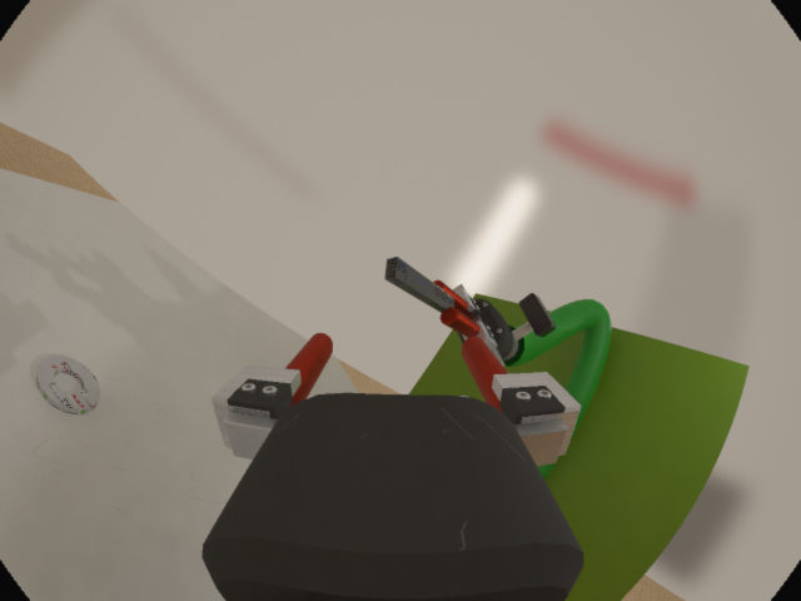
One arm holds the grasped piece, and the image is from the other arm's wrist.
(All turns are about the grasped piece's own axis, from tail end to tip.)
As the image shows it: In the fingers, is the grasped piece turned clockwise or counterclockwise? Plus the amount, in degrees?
clockwise, 28°
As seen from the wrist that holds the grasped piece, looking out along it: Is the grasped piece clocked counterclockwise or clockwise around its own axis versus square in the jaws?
counterclockwise
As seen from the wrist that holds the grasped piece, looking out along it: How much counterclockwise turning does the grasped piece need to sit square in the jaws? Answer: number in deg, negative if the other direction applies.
-28
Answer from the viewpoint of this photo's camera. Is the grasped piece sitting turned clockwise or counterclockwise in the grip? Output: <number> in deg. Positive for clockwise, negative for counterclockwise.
+28
